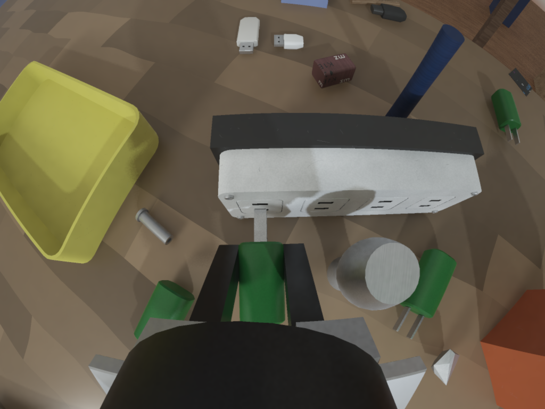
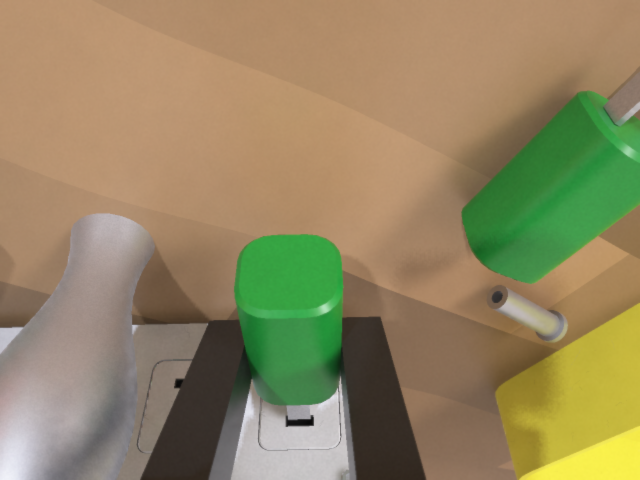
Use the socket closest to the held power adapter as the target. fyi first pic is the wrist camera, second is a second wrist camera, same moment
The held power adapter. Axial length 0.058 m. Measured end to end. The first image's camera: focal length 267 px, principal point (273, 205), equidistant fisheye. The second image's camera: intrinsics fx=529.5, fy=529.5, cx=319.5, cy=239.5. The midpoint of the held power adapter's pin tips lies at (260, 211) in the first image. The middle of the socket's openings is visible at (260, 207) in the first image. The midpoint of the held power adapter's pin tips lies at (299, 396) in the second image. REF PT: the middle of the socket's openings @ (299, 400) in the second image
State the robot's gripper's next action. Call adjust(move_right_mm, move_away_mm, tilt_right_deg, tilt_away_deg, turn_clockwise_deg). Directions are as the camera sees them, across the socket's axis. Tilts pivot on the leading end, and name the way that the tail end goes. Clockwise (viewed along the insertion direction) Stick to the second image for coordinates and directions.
adjust(0.0, 0.0, 0, 0, 0)
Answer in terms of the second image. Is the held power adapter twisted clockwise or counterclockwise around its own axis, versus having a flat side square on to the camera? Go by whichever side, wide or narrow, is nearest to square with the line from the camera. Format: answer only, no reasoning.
clockwise
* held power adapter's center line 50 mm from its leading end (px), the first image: (262, 305)
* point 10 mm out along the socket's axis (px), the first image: (260, 225)
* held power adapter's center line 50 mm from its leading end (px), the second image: (290, 293)
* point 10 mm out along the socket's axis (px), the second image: (298, 384)
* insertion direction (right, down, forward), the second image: [0.01, 0.68, 0.74]
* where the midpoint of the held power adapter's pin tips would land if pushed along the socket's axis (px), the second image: (299, 400)
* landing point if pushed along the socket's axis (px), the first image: (260, 207)
